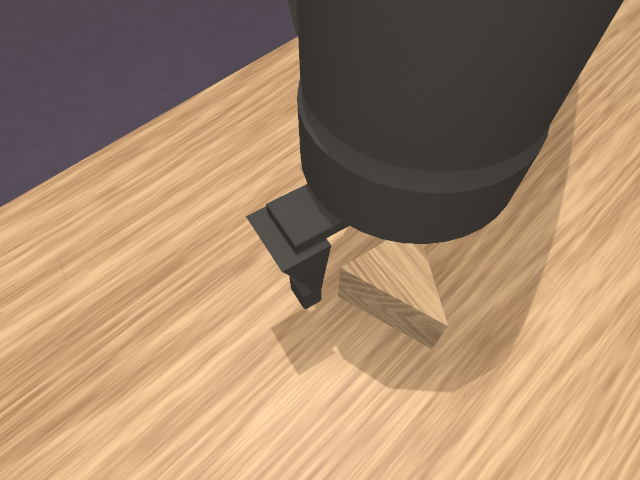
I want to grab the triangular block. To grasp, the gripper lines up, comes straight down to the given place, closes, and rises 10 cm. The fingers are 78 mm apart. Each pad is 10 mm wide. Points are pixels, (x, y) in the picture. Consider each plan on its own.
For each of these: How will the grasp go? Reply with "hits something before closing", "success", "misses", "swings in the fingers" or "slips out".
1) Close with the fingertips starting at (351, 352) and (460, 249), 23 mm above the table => success
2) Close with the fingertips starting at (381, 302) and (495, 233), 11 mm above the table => hits something before closing
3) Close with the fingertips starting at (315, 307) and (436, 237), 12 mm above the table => success
